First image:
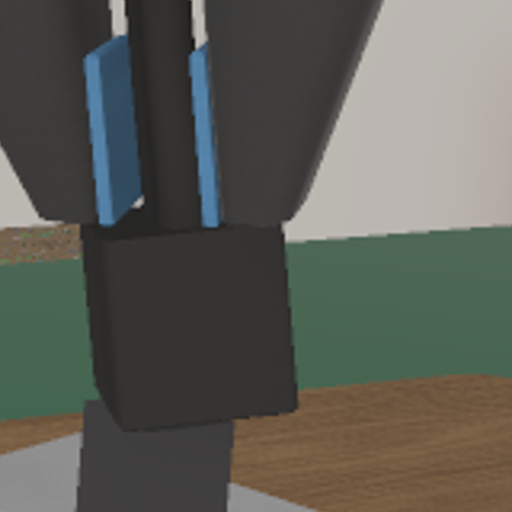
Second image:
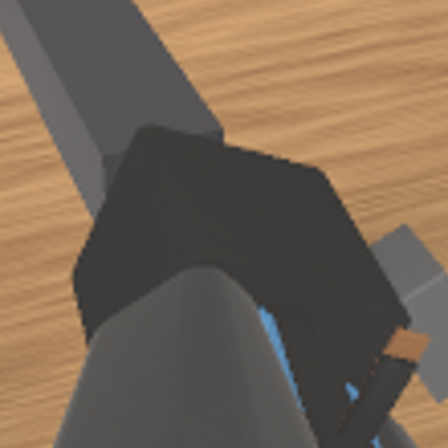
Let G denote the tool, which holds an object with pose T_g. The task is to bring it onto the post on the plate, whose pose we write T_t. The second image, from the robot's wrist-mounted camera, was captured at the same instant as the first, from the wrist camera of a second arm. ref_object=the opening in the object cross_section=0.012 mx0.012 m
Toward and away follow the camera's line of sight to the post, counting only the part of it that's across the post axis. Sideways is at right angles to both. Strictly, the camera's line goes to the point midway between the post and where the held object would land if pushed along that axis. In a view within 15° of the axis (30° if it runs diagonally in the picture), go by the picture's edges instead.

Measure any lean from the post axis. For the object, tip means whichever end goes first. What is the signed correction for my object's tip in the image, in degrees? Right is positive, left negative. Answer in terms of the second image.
-6°
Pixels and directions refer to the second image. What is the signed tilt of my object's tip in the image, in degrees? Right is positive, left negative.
6°
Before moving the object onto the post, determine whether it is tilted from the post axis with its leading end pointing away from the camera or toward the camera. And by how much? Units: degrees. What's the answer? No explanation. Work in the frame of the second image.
8 degrees away
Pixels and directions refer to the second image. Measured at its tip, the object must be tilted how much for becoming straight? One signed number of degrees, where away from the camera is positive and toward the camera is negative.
-8°
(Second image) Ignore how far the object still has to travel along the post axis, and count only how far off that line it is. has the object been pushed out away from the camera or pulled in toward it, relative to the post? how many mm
pushed out away from the camera, 3.4 mm
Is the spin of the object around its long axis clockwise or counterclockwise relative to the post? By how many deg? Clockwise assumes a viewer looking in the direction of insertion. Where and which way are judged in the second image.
26 degrees clockwise
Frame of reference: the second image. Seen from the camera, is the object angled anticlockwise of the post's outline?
No
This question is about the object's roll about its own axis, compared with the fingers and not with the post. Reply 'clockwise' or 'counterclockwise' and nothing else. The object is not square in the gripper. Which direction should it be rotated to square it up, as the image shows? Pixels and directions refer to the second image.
clockwise
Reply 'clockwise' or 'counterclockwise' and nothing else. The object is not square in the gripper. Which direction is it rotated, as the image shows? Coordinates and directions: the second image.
counterclockwise
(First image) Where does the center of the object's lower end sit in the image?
[192, 398]
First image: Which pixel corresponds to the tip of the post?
[158, 411]
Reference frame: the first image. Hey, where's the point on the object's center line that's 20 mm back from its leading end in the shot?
[175, 208]
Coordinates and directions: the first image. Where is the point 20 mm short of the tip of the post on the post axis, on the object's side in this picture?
[175, 223]
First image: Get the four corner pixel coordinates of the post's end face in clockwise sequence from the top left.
[84, 400], [169, 392], [235, 422], [147, 432]
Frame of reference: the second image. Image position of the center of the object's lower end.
[195, 226]
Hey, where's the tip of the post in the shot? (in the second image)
[165, 191]
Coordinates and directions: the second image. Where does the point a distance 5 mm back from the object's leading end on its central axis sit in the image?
[209, 261]
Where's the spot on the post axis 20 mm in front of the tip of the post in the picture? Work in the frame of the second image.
[261, 354]
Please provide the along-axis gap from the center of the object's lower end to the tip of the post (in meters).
0.0021
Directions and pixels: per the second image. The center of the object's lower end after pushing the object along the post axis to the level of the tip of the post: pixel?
[186, 211]
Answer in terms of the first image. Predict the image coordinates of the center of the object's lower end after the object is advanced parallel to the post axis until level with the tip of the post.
[190, 418]
